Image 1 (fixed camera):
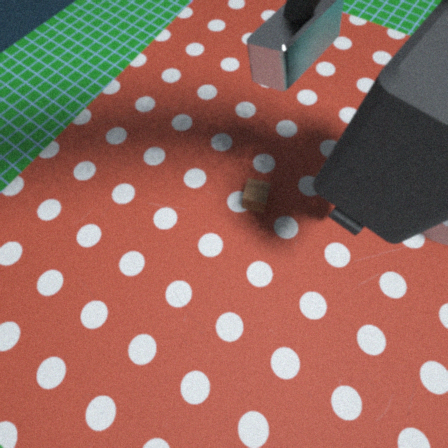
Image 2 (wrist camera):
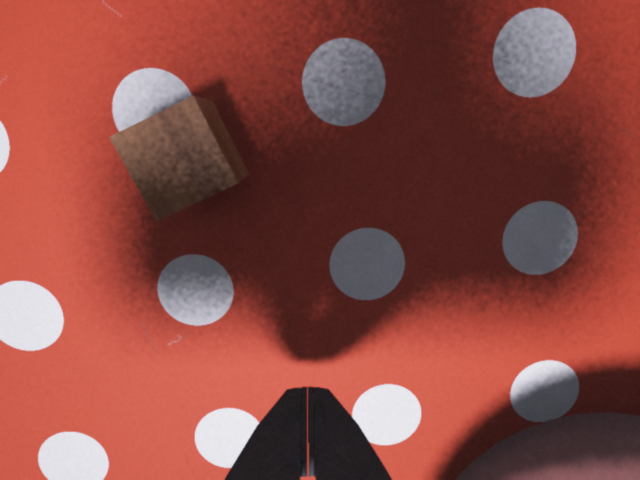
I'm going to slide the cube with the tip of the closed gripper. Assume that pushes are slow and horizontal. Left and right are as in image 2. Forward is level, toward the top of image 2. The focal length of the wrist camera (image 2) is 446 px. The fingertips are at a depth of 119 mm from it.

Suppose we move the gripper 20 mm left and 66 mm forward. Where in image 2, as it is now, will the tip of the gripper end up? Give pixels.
(217, 140)

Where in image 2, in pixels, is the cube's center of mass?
(186, 157)

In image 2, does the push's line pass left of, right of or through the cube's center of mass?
Right of it

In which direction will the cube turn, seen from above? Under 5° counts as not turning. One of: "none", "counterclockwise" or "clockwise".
counterclockwise
